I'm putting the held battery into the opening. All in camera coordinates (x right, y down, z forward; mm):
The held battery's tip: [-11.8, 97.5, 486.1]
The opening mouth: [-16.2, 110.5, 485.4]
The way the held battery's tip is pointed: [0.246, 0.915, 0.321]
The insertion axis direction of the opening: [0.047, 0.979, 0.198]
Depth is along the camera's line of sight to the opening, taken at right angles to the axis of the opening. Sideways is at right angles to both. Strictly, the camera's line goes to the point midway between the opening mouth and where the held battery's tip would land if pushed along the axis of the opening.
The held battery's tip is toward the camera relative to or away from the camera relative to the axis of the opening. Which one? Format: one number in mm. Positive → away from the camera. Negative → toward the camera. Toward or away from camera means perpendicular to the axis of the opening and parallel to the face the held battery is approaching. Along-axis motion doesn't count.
3
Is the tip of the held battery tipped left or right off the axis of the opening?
Right
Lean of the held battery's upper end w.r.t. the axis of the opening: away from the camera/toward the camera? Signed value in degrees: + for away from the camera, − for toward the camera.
-7
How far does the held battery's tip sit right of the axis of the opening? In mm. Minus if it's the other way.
5
